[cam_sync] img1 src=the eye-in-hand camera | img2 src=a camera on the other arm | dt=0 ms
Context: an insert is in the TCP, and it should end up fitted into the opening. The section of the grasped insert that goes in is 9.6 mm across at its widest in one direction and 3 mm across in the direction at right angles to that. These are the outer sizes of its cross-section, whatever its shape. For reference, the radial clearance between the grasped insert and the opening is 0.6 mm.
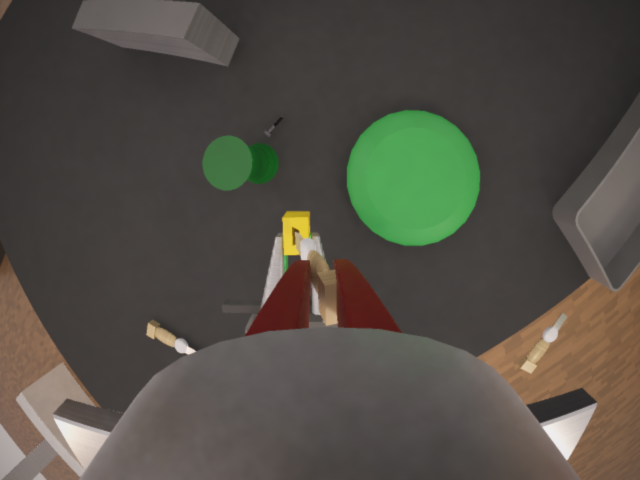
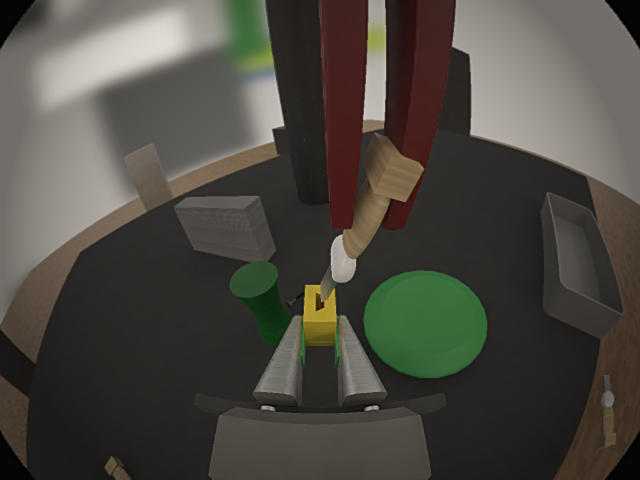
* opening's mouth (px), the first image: (295, 236)
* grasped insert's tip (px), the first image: (297, 239)
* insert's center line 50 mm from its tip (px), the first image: (323, 281)
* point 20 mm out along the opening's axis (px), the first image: (292, 244)
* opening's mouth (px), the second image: (319, 301)
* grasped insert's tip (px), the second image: (323, 293)
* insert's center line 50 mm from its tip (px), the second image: (370, 202)
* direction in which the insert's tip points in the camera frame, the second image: [-0.27, 0.69, 0.67]
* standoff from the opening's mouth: 6.2 mm
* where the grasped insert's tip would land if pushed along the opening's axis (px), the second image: (323, 302)
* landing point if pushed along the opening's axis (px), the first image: (298, 237)

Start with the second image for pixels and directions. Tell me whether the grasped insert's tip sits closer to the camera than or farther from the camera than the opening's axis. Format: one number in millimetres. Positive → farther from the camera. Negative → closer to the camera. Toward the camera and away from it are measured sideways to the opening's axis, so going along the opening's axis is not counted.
-0.4

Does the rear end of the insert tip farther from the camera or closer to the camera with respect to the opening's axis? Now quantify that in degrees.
closer, 8°

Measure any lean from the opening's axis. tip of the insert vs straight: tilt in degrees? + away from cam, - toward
+8°

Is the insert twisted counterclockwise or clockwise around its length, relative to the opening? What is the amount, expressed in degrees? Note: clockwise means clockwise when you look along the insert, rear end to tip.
counterclockwise, 3°

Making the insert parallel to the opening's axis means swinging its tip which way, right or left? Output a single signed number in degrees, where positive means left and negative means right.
-16

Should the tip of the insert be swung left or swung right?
It should be swung right.

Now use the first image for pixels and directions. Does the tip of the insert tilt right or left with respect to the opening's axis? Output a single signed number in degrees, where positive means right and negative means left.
-16
